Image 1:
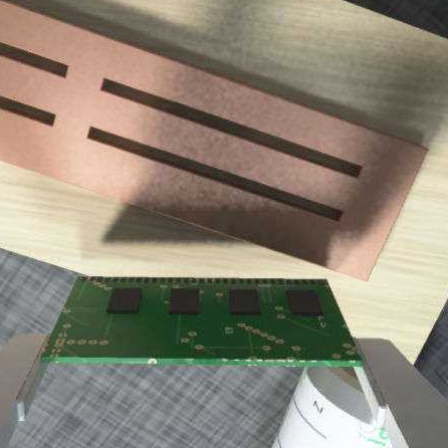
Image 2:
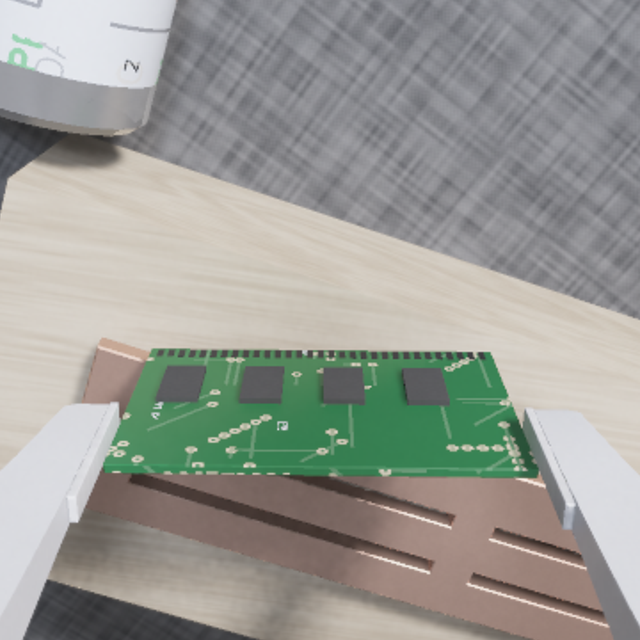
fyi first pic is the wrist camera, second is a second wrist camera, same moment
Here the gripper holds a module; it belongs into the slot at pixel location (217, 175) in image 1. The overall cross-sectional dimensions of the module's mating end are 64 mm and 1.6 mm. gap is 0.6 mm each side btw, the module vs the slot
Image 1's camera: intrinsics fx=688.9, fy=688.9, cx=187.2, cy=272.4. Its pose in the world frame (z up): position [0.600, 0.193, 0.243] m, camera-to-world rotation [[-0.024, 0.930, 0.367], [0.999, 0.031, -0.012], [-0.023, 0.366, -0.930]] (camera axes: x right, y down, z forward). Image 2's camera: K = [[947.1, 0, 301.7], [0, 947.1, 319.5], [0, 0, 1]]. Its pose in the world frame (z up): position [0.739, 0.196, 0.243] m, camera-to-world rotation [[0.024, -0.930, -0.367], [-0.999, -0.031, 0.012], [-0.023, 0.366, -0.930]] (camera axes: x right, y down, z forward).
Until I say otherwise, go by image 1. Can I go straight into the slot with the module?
Not yet. Turn the module 18 degrees clockwise, as seen from its rear end. Move the module 4 mm right and 27 mm closer to the camera. Then push it straight in.
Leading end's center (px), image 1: [201, 280]
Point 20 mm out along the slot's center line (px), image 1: [218, 196]
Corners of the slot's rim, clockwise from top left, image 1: [90, 126], [342, 211], [338, 222], [87, 137]
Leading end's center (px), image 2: [320, 353]
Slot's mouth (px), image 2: [301, 475]
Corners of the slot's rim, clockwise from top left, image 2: [147, 421], [455, 516], [450, 527], [143, 433]
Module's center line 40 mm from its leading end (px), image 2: [320, 460]
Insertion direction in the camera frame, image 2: [0.02, -0.37, 0.93]
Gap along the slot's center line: 1 mm
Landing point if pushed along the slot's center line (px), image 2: [320, 351]
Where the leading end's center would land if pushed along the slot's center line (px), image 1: [201, 278]
